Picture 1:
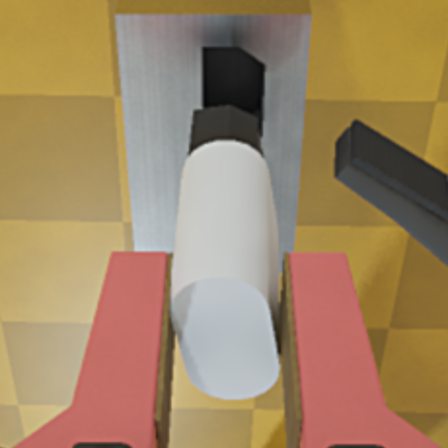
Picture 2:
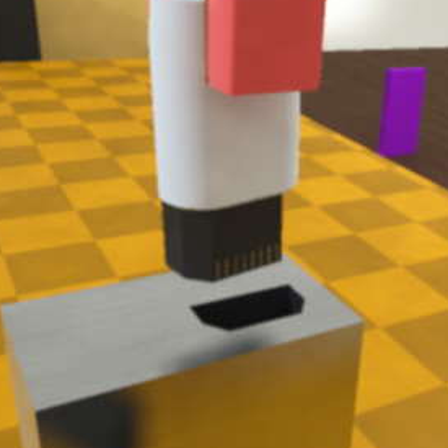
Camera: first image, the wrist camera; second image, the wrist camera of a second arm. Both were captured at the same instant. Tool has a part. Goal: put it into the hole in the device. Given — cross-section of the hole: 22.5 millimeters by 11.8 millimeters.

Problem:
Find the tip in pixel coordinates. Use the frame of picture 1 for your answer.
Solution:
(233, 156)
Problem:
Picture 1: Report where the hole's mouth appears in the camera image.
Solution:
(233, 101)
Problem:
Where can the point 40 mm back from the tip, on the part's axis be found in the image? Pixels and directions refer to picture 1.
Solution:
(227, 310)
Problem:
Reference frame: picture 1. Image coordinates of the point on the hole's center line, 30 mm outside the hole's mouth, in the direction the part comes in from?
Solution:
(234, 196)
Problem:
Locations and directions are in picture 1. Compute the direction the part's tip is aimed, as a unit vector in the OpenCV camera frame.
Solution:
[0.04, -0.66, 0.75]
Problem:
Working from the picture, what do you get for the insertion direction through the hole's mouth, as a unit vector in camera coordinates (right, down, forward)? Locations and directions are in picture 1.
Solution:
[0.01, -0.65, 0.76]
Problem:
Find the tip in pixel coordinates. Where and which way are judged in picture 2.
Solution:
(231, 261)
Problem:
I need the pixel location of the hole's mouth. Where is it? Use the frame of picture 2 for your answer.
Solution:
(253, 308)
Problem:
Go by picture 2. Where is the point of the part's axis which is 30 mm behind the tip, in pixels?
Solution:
(229, 101)
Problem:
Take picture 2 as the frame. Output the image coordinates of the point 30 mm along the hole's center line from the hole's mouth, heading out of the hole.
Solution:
(256, 163)
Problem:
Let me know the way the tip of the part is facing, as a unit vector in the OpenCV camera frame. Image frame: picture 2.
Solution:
[-0.04, 0.91, 0.42]
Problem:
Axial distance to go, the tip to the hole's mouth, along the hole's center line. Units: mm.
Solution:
11.2 mm
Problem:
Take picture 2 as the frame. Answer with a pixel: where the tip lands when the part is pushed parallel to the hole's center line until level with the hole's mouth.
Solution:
(231, 313)
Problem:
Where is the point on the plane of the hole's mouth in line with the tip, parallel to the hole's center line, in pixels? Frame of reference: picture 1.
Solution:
(233, 123)
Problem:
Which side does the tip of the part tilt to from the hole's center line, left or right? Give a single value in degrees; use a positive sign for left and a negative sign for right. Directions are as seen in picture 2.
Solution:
-1.2
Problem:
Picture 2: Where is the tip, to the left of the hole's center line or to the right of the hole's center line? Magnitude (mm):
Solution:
Left, 4.3 mm
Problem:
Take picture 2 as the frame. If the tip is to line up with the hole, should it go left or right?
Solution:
Right
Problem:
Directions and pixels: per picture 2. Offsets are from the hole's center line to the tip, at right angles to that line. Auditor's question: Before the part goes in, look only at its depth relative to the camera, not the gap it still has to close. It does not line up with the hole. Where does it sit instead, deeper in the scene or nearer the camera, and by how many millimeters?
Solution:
Nearer the camera, 2.1 mm
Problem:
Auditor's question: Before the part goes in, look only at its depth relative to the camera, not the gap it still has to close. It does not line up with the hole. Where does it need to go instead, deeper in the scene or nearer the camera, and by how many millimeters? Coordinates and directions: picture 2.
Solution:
Deeper in the scene, 2.1 mm
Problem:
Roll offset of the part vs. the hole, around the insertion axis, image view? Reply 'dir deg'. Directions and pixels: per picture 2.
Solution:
ccw 9.4
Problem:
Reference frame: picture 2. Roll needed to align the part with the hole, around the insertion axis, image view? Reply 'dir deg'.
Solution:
cw 9.4
